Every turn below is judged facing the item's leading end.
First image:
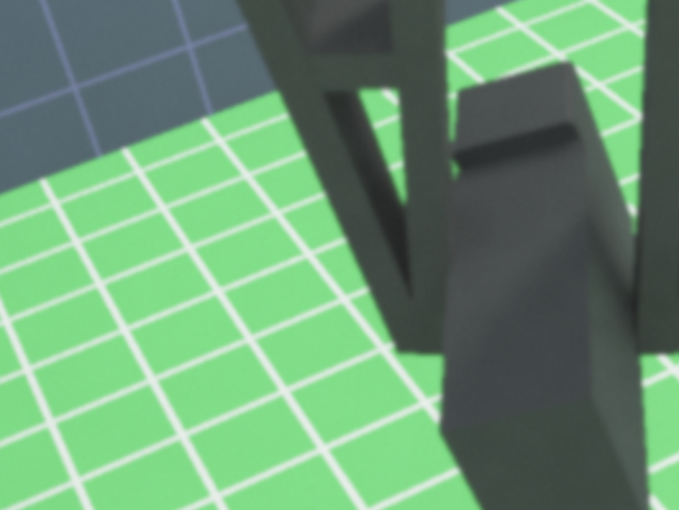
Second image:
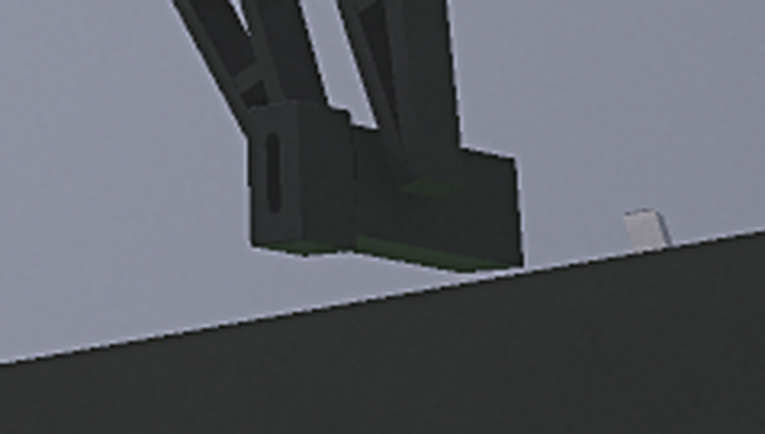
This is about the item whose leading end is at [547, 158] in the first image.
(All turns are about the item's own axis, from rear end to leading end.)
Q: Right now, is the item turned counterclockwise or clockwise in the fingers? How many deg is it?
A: clockwise, 18°

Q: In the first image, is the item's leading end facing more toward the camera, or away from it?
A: away
